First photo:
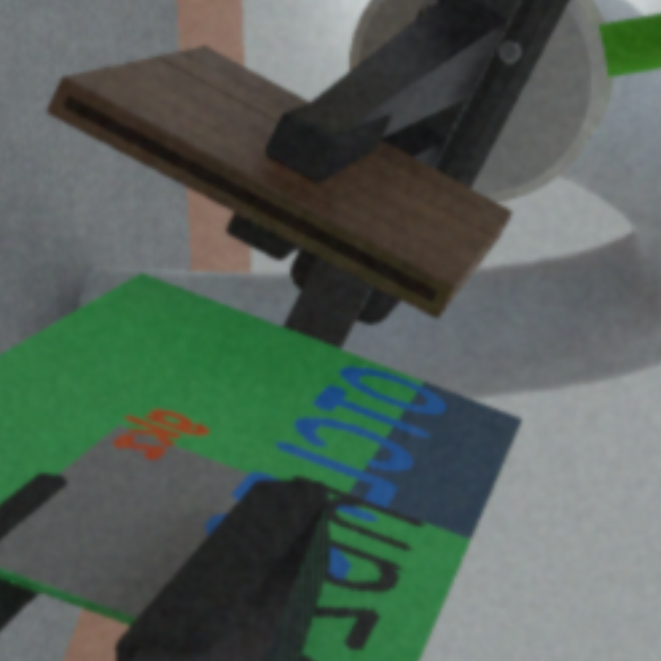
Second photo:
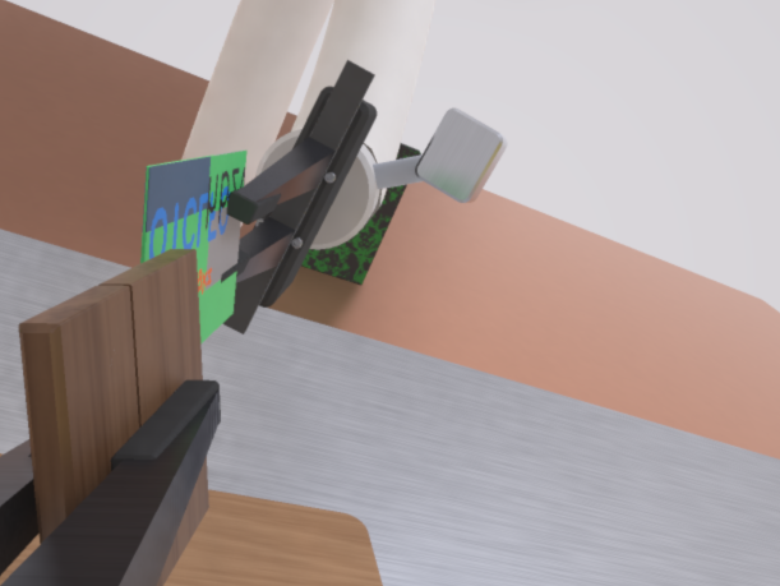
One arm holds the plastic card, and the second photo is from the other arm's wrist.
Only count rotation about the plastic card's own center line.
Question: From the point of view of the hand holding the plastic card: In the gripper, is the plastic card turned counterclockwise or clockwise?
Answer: clockwise
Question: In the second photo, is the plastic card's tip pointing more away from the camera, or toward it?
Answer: toward
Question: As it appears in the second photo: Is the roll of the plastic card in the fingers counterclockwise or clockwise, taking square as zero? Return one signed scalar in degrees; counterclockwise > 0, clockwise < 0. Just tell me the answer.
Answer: 20
